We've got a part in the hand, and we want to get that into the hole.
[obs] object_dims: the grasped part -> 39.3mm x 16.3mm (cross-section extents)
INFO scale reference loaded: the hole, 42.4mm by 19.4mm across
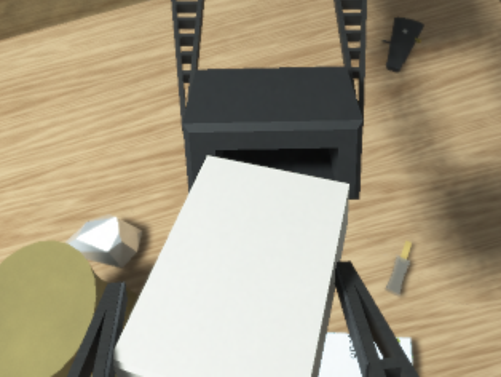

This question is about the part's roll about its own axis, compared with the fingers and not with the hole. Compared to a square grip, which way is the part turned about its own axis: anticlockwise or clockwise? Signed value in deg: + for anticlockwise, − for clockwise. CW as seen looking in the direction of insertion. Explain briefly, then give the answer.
Across its leading end, its midline runs from (214, 173) to (345, 201)
Square in the fingers, that would run from (214, 170) to (345, 203)
So it's rolled about 4° anticlockwise
=> 4
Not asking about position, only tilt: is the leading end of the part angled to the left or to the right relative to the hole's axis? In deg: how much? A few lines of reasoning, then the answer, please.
Leading end at (277, 186)
30 mm back along its center line: (244, 289)
If it were straight, that would be at (281, 274)
The difference has a component of 38.6 px to the left
At about 4.36 px/mm, that's 38.6 / 4.36 = 8.9 mm
Its rear end leans asin(8.9 / 30) = 17° that way, so its leading end points to the right
=> right, 17 degrees
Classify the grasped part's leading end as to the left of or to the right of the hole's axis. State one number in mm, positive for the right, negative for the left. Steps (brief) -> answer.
Leading end at (277, 186), hole at (277, 172)
Gap along the axis ≈ 35.7 mm
Pushed straight in, it lands at (275, 117)
Its miss has a component of 0.0 px to the left
Scale that way ≈ 2.91 px/mm
Offset = 0.0 / 2.91 = 0.0 mm
=> 0.0
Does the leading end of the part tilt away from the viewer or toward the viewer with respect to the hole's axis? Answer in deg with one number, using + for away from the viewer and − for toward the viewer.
-13
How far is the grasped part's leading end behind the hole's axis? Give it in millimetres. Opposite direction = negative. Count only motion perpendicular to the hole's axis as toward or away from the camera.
-22.4
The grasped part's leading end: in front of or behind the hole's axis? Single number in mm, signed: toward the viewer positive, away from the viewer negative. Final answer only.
22.4
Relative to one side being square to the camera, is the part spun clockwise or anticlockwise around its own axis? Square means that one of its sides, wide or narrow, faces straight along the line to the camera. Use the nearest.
anticlockwise
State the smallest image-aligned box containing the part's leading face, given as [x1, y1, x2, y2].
[211, 156, 346, 218]
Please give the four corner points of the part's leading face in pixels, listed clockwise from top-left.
(211, 156), (346, 183), (345, 218), (217, 190)
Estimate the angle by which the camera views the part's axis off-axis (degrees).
54 degrees
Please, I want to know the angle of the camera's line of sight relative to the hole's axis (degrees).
37 degrees
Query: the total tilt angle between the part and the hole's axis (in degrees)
22 degrees
